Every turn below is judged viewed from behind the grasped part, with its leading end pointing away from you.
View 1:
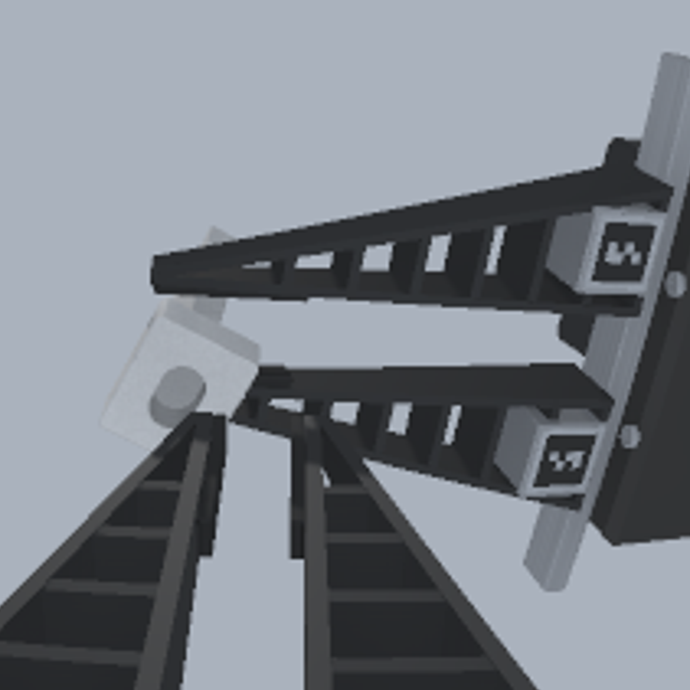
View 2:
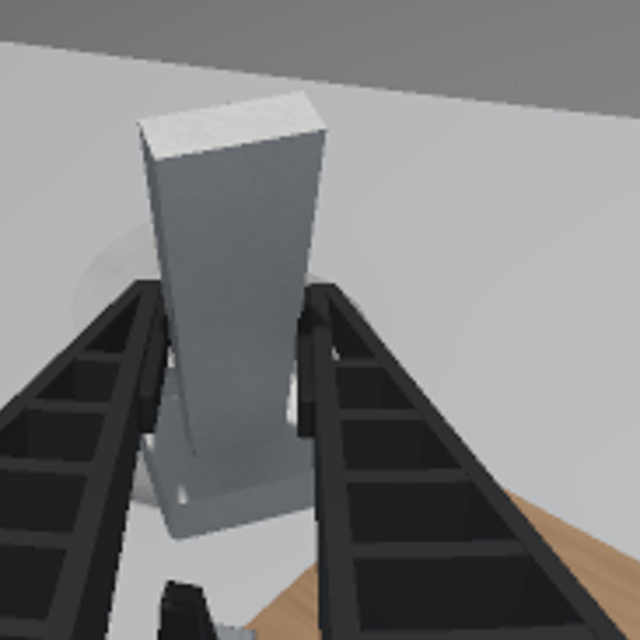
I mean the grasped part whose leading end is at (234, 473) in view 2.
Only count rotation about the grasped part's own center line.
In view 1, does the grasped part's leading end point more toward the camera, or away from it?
toward
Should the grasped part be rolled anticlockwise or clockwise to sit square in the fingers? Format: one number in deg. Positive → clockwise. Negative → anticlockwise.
+19
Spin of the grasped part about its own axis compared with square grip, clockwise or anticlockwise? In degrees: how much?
anticlockwise, 19°
